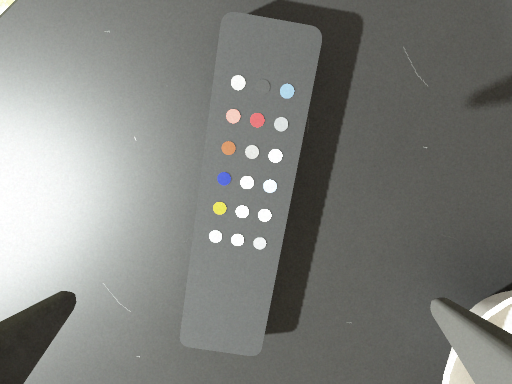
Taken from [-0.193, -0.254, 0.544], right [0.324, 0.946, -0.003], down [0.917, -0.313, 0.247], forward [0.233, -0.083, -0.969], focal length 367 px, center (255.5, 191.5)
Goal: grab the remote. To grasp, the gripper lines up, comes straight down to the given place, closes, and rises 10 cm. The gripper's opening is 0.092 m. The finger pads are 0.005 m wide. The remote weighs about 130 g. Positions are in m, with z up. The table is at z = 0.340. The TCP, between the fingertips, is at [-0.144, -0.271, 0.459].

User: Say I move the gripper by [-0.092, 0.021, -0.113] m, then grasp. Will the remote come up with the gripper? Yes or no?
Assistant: No

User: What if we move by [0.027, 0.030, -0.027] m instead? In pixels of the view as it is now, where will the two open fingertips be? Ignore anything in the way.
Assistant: [228, 299] and [497, 303]
